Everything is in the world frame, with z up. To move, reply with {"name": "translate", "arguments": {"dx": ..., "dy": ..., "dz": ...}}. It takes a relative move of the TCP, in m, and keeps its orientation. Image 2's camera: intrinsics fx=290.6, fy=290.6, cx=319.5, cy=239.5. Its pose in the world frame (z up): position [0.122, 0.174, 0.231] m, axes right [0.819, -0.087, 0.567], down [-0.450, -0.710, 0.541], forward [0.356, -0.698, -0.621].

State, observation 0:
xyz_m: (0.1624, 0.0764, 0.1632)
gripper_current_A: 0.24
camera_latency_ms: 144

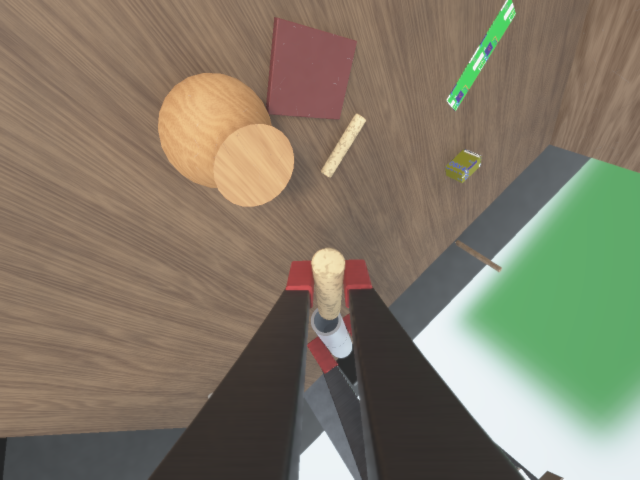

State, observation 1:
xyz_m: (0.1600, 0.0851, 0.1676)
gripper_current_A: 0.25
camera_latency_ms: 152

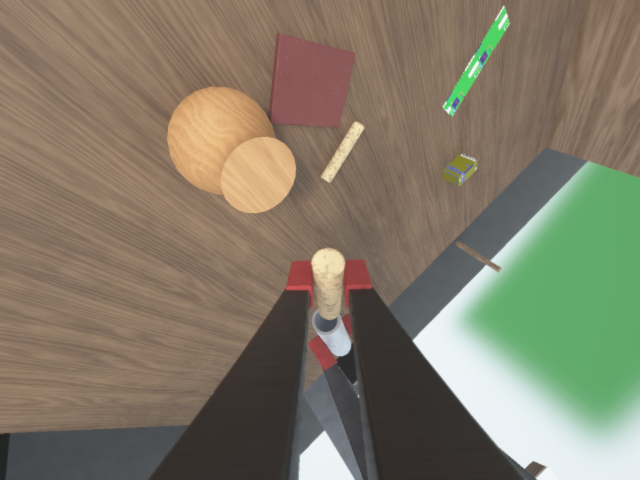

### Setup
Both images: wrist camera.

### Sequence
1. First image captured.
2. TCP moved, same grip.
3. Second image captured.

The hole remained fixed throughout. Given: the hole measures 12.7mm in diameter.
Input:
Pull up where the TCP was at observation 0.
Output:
(0.1624, 0.0764, 0.1632)
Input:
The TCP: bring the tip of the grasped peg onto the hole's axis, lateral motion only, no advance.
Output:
{"name": "translate", "arguments": {"dx": -0.0041, "dy": -0.0009, "dz": -0.0001}}
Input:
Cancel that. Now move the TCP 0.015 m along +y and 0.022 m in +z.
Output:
{"name": "translate", "arguments": {"dx": 0.0000, "dy": 0.0150, "dz": 0.0220}}
